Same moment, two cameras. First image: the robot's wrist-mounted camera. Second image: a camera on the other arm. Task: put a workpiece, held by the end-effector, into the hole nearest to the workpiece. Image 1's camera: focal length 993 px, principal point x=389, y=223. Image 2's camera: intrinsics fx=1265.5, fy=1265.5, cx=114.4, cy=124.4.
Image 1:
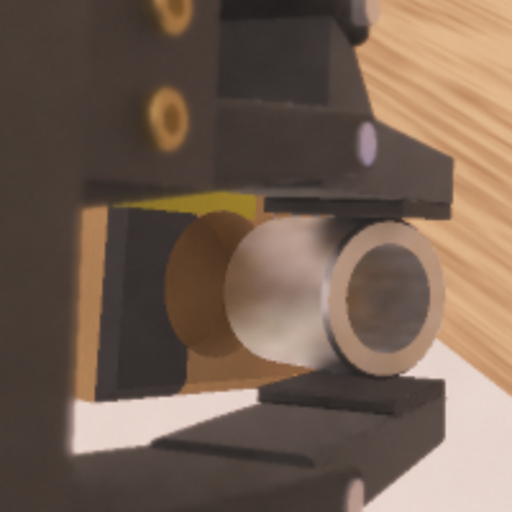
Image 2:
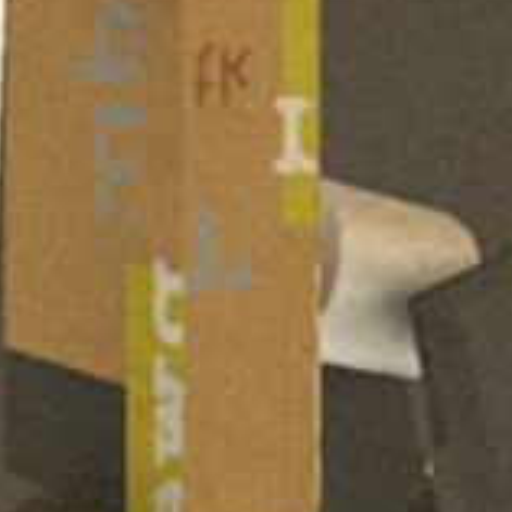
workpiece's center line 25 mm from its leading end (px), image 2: x=413, y=291
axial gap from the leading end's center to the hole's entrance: 11 mm
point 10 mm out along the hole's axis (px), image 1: x=264, y=287
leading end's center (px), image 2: x=278, y=260
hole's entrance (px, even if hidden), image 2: x=214, y=301
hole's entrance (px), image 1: x=221, y=283
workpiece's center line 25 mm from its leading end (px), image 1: x=383, y=297
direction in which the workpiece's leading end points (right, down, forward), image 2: [-0.83, -0.23, -0.51]
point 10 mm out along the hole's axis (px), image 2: x=276, y=295

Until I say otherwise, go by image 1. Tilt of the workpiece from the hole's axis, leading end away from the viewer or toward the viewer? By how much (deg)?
away, 13°

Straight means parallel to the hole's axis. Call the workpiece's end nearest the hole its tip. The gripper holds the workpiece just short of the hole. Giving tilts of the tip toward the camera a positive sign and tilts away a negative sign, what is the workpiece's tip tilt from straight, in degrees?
-13°

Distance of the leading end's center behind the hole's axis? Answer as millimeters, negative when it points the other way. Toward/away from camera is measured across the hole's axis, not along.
+5

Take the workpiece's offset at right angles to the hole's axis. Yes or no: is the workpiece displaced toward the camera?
No
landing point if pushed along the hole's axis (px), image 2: x=213, y=265
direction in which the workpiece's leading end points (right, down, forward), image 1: [-0.65, 0.00, 0.76]
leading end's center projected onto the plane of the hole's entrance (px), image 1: x=240, y=285
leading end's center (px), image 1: x=286, y=289
